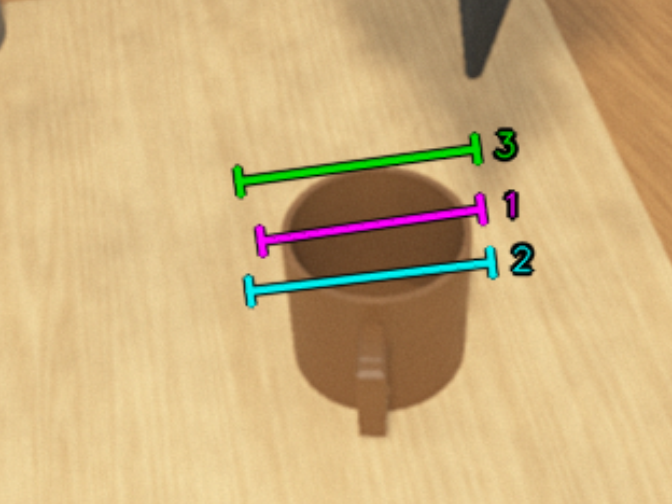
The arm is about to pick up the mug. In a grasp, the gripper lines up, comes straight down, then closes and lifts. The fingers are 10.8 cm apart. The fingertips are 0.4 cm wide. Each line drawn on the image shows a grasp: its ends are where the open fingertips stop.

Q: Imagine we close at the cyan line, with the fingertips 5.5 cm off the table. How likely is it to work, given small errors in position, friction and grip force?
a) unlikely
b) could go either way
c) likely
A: c
